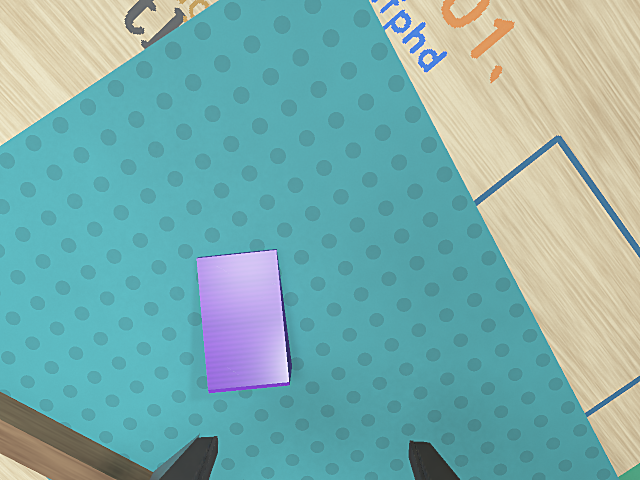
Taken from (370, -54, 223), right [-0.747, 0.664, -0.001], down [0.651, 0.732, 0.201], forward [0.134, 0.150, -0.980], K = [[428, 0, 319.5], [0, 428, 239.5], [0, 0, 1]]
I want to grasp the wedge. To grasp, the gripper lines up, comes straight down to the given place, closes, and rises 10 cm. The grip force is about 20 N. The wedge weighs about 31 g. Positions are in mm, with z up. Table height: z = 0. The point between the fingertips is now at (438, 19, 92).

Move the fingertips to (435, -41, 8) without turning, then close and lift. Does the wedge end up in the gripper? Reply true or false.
false
